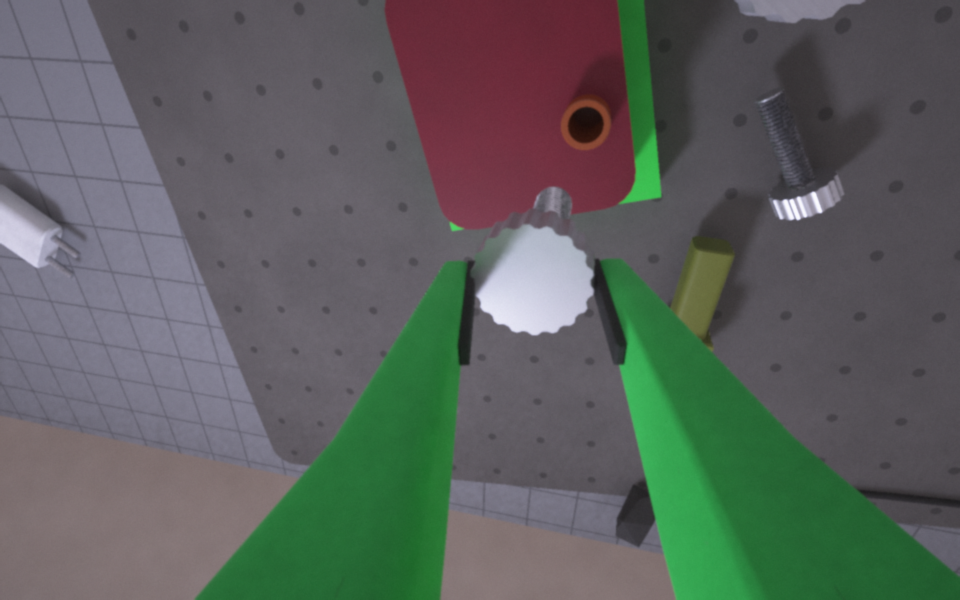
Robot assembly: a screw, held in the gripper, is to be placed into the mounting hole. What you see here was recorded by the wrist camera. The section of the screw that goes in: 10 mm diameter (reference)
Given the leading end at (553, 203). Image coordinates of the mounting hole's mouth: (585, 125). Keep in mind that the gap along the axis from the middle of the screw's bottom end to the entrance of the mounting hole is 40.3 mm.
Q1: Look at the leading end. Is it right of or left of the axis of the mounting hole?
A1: Left
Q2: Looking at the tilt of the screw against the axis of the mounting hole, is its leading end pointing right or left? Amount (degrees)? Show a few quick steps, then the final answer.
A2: Leading end at (553, 203)
30 mm back along its center line: (540, 248)
If it were straight, that would be at (540, 248)
The difference has a component of 0.0 px right
At about 4.53 px/mm, that's 0.0 / 4.53 = 0.0 mm
Its tail end leans asin(0.0 / 30) = 0° that way
Answer: 0°
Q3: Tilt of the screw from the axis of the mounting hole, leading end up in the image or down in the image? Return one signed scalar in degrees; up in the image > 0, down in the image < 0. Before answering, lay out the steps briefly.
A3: Leading end at (553, 203)
30 mm back along its center line: (540, 248)
If it were straight, that would be at (540, 248)
The difference has a component of 0.0 px up in the image
At about 4.16 px/mm, that's 0.0 / 4.16 = 0.0 mm
Its tail end leans asin(0.0 / 30) = 0° that way
Answer: 0
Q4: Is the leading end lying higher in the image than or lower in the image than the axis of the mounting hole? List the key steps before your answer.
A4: Leading end at (553, 203), mounting hole at (585, 125)
Gap along the axis ≈ 40.3 mm
Pushed straight in, it lands at (565, 164)
Its miss has a component of 40.2 px down in the image
Scale that way ≈ 3.11 px/mm
Offset = 40.2 / 3.11 = 12.9 mm
Answer: Lower
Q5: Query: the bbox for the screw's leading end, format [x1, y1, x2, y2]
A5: [536, 186, 571, 220]
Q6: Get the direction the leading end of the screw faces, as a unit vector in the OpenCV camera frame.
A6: [0.22, -0.49, 0.84]
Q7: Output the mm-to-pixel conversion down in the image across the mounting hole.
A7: 3.2
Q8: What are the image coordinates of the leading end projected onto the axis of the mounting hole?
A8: (578, 156)
